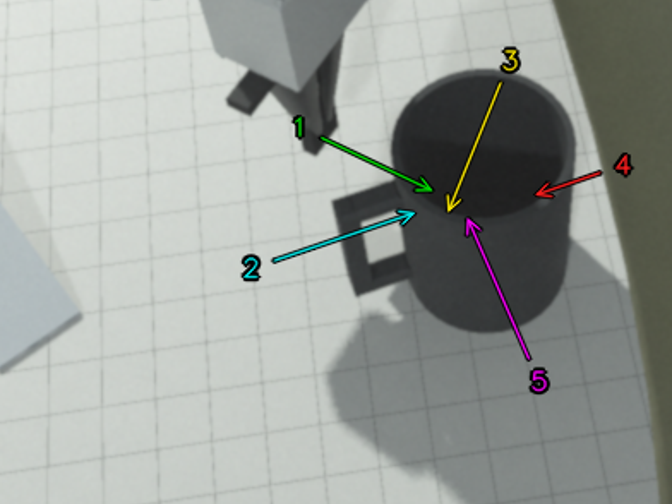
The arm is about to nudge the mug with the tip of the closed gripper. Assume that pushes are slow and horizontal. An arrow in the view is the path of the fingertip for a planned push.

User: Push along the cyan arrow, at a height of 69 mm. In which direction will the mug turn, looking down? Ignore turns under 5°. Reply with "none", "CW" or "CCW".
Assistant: none

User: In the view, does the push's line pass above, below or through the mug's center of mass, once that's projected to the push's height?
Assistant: Through it

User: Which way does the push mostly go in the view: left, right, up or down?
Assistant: right

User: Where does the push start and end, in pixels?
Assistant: From (274, 260) to (413, 213)
